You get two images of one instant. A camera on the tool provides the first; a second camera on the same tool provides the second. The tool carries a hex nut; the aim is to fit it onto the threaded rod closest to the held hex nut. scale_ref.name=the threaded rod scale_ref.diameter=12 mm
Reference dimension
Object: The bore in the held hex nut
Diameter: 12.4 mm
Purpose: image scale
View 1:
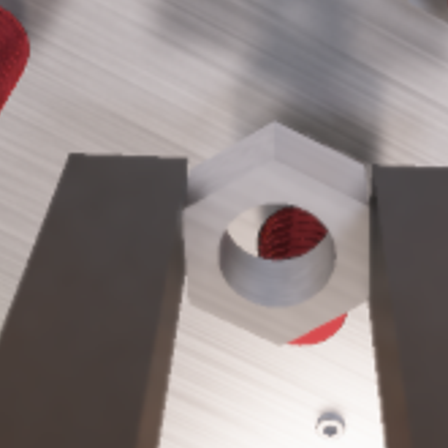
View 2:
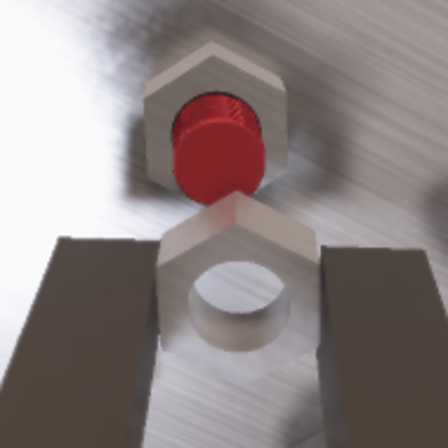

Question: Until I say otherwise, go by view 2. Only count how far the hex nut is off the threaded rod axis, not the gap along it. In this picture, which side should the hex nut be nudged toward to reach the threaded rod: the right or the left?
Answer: It should be nudged toward the left.
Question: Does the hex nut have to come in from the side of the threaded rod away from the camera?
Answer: Yes
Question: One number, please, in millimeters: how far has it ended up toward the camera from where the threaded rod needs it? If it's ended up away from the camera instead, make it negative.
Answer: -14.0 mm
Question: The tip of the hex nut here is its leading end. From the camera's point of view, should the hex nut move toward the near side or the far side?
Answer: Toward the near side.
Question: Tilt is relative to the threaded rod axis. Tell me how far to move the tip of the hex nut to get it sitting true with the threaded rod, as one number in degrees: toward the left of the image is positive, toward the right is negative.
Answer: 4°
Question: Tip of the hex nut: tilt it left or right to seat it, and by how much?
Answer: Left by 4°
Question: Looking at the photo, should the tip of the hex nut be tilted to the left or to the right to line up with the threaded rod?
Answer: To the left.
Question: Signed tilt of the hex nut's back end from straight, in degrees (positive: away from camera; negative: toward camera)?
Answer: +4°
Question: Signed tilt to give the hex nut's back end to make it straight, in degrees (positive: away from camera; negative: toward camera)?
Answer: -4°
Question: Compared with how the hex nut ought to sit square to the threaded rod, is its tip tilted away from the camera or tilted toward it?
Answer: Toward it
